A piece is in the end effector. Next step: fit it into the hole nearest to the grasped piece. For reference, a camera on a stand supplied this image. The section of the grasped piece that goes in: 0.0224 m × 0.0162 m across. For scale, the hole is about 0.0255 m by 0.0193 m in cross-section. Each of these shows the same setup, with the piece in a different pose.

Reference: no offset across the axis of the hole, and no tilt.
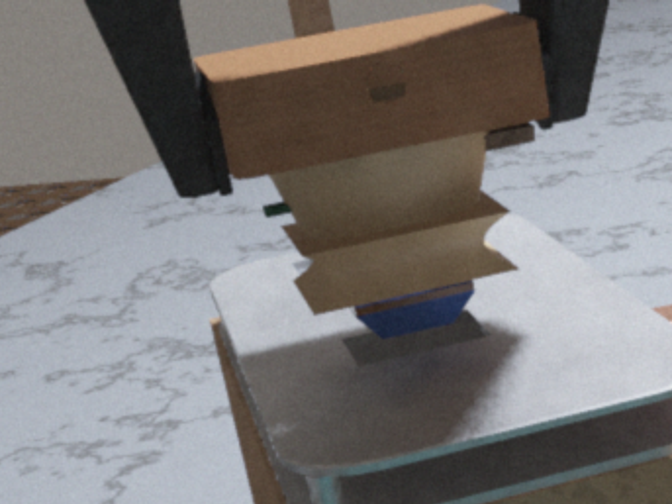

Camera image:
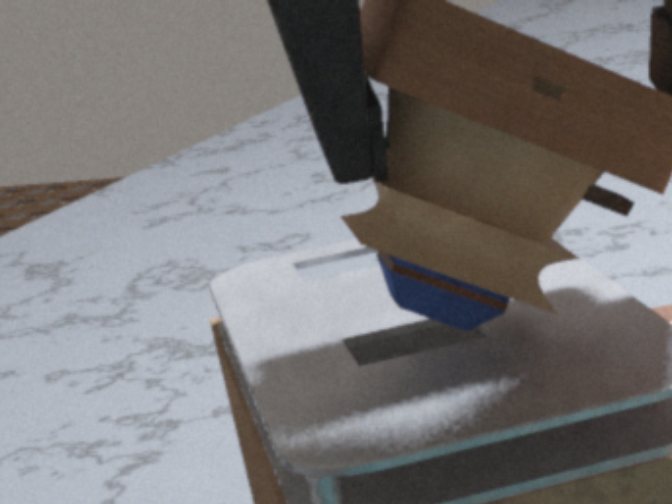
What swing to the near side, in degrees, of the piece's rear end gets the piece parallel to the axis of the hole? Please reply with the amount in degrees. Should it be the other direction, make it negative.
6

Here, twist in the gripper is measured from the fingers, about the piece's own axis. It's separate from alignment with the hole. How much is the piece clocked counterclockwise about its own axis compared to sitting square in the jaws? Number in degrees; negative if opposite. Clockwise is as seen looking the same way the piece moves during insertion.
-2

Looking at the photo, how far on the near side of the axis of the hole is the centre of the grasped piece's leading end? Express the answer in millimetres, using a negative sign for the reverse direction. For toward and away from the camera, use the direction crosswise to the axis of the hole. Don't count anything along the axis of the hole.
4.5

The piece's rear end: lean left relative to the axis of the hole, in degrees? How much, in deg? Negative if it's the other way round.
-31
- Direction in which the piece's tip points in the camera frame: [-0.37, 0.90, 0.22]
